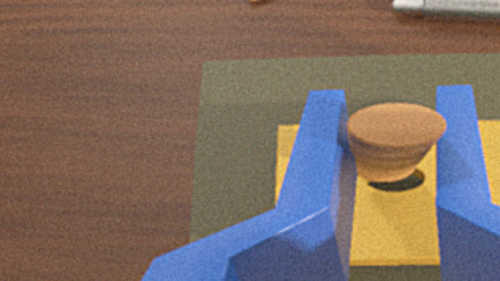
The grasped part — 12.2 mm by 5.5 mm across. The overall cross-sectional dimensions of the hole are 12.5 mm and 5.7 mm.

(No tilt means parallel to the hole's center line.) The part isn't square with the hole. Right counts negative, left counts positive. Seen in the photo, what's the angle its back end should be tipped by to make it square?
3°
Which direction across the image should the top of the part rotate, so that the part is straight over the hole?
Left
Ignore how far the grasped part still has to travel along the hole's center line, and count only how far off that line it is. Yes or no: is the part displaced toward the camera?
No
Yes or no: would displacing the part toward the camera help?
Yes
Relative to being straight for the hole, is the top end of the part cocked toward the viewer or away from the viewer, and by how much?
Toward the viewer, 13°
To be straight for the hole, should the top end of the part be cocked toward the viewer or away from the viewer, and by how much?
Away from the viewer, 13°
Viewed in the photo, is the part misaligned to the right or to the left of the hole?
Left
